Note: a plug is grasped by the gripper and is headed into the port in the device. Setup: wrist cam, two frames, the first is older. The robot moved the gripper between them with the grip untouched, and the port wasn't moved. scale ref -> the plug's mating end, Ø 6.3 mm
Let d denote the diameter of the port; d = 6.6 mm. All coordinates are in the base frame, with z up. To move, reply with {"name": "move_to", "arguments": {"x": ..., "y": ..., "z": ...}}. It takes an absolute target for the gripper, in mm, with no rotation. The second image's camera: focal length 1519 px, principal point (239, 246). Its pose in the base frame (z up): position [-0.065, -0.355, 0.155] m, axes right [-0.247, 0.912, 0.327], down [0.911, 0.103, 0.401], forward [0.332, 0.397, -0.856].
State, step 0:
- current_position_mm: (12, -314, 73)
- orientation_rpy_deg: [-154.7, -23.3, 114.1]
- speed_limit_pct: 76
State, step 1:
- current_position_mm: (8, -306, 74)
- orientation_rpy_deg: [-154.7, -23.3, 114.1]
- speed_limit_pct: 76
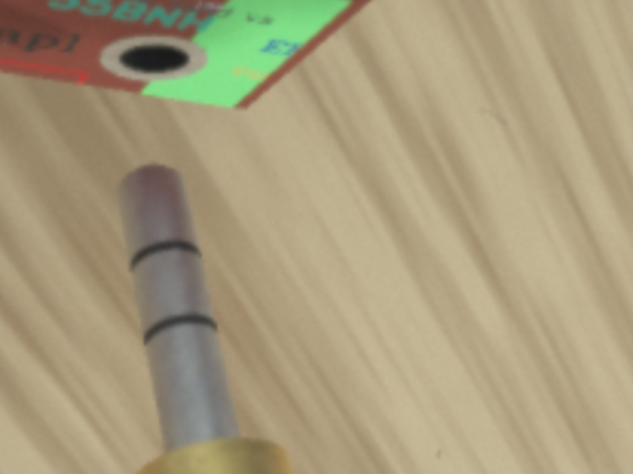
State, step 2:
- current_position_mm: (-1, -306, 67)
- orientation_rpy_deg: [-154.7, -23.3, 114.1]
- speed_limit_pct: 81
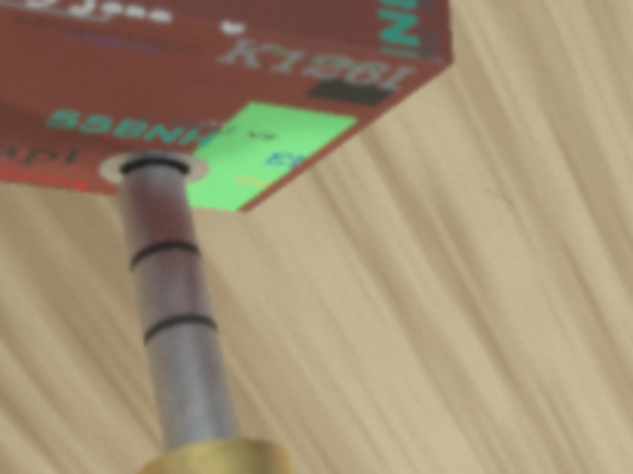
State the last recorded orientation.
[-154.7, -23.3, 114.1]
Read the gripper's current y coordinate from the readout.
-306 mm
